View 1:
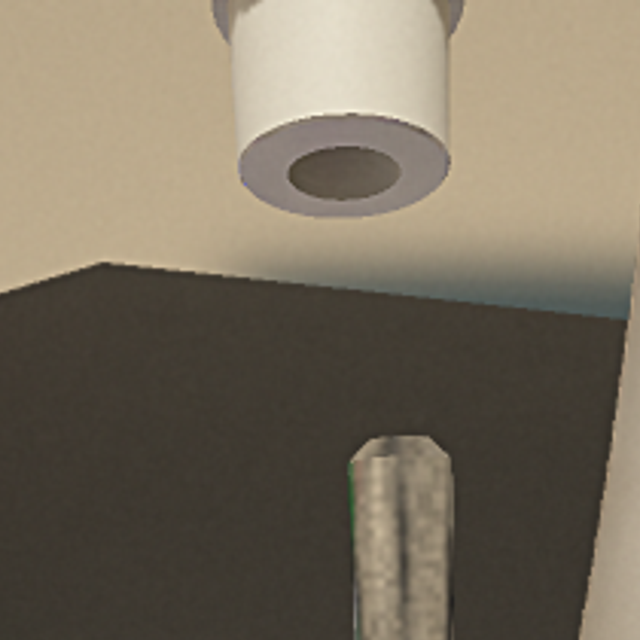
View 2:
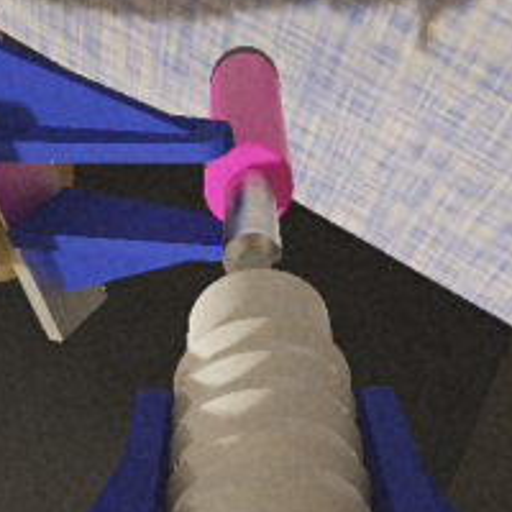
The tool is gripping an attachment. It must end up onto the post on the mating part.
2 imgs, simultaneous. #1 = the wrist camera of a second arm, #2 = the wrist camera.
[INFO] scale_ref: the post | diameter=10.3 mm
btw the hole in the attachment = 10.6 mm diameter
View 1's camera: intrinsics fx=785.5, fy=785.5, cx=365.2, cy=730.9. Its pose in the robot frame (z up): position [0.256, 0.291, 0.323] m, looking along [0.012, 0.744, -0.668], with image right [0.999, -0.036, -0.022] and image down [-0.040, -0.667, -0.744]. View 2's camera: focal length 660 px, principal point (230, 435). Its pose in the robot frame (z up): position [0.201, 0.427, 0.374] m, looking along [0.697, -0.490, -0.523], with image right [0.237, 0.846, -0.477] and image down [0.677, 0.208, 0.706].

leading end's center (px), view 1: (344, 175)
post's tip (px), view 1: (399, 440)
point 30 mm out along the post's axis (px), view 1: (389, 92)
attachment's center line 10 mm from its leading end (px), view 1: (339, 51)
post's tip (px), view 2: (252, 266)
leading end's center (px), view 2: (258, 328)
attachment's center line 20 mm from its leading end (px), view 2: (264, 428)
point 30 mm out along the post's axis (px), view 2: (257, 380)
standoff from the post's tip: 24 mm
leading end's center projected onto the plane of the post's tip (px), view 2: (254, 242)
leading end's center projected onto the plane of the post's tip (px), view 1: (354, 444)
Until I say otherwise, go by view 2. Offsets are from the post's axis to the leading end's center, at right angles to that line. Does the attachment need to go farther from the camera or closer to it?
Farther from the camera, by 5 mm.
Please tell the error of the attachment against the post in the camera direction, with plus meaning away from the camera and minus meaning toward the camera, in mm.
-5 mm
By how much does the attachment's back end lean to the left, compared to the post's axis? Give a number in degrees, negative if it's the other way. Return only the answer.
0
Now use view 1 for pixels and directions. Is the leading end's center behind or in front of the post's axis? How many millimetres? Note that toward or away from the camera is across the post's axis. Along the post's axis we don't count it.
1 mm behind
